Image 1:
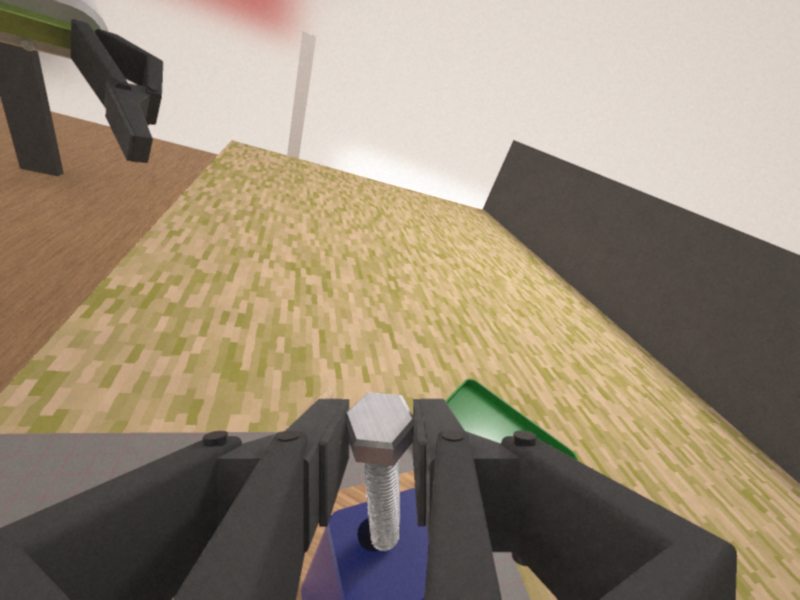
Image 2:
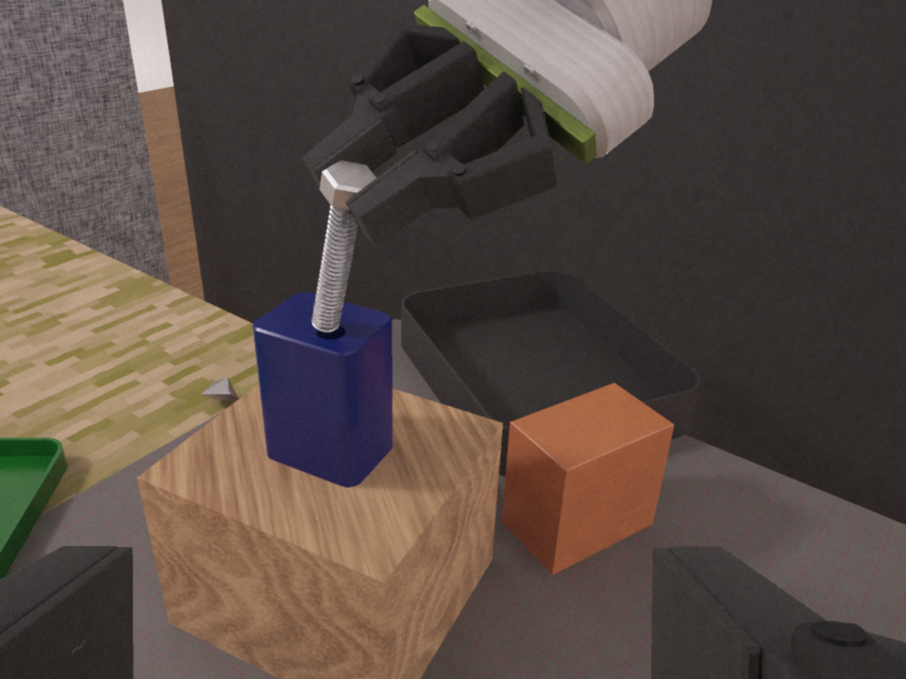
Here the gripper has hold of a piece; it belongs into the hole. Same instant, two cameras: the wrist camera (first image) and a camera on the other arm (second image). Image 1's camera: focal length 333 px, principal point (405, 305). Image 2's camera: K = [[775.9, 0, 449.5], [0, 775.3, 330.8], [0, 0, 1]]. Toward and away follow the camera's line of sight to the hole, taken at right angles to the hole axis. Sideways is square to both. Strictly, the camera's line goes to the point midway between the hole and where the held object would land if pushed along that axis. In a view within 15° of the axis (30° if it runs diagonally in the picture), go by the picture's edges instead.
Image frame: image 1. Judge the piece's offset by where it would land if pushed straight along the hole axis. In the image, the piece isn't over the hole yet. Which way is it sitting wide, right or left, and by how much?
Right, 4.7 mm

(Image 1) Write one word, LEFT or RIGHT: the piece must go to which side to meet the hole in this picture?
LEFT

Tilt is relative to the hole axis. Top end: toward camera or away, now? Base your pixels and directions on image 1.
toward

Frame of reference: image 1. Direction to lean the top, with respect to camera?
Away from the camera.
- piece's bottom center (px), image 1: (385, 535)
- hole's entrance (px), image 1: (372, 534)
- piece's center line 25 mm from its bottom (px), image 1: (383, 504)
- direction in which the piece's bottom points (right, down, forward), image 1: [-0.01, 0.83, 0.55]
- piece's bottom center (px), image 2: (325, 323)
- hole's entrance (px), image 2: (331, 332)
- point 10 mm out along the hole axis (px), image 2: (330, 311)
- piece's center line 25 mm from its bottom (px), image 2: (333, 279)
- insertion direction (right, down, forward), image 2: [-0.03, 0.87, 0.50]
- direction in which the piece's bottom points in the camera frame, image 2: [-0.24, 0.71, 0.66]
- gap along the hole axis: 0.0018 m
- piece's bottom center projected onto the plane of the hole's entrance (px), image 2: (325, 327)
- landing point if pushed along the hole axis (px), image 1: (384, 537)

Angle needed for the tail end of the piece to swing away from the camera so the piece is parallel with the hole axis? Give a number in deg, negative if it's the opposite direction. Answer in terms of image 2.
+15

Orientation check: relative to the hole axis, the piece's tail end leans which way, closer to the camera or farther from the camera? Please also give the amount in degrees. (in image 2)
15° closer
